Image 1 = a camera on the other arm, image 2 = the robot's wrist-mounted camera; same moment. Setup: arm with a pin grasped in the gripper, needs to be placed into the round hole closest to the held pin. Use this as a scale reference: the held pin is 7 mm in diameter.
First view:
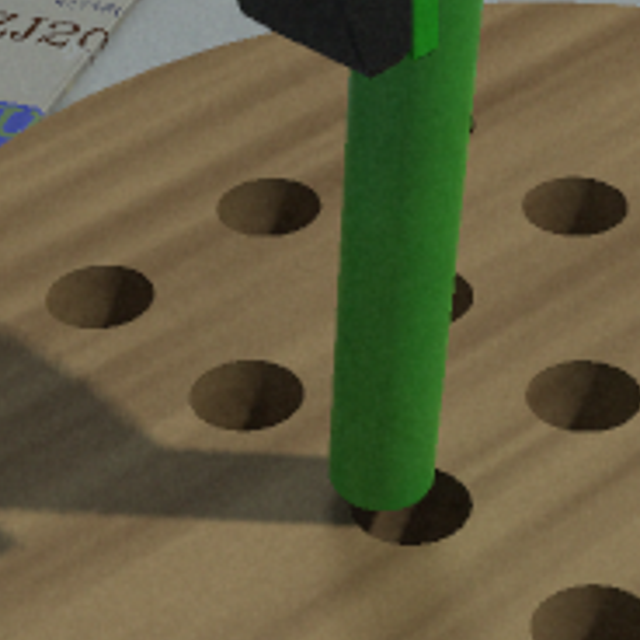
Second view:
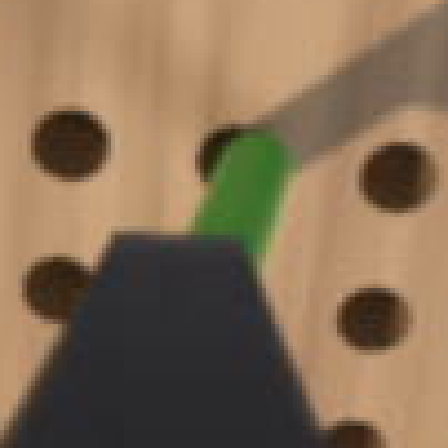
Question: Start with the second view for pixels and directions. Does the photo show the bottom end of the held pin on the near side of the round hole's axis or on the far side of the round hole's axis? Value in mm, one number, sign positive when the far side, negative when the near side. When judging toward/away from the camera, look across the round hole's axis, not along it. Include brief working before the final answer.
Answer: The second view: tip at (256, 165), round hole at (235, 161)
The first view: tip at (381, 470), round hole at (411, 504)
Let g be the gap along the axis, d the offset away from the second view's camera, and s the offset to the right in the second view
s ≈ 2.1 mm
In the second view it looks 0.5 mm out along the axis: 0.41 g + 0.91 d - 0.02 s = 0.5
In the first view it looks 2.3 mm out along the axis: 0.76 g + 0.51 d + 0.39 s = 2.3
Solving: g = 2.2 mm, d = -0.4 mm
Answer: -0.4
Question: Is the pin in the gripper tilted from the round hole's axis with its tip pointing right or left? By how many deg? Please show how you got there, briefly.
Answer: Tip at (256, 165)
10 mm back along its center line: (242, 201)
If it were straight, that would be at (259, 210)
The difference has a component of 16.8 px left
At about 10.87 px/mm, that's 16.8 / 10.87 = 1.5 mm
Its back end leans asin(1.5 / 10) = 9° that way, so its tip points right
Answer: 9° right
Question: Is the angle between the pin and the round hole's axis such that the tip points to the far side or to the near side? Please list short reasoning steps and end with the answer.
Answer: Tip at (256, 165)
10 mm back along its center line: (242, 201)
If it were straight, that would be at (259, 210)
The difference has a component of 8.7 px to the near side
At about 9.79 px/mm, that's 8.7 / 9.79 = 0.9 mm
Its back end leans asin(0.9 / 10) = 5° that way, so its tip points to the far side
Answer: Far side
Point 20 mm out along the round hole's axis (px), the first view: (408, 252)
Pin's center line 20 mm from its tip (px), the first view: (398, 248)
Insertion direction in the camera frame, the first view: [0.04, 0.74, 0.67]
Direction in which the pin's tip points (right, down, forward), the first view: [-0.02, 0.62, 0.79]
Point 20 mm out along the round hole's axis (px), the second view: (238, 256)
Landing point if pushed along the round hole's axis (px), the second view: (256, 156)
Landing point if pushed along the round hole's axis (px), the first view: (381, 496)
